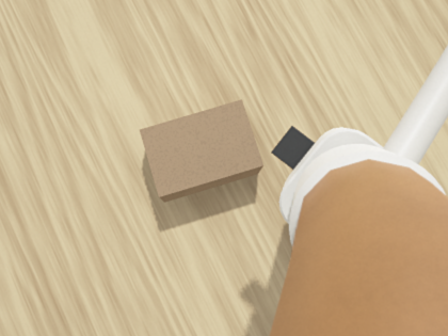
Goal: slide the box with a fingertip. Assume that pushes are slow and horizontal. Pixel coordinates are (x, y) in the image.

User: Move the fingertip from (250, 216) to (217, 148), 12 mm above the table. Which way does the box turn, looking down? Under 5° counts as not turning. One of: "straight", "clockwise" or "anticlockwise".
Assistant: anticlockwise
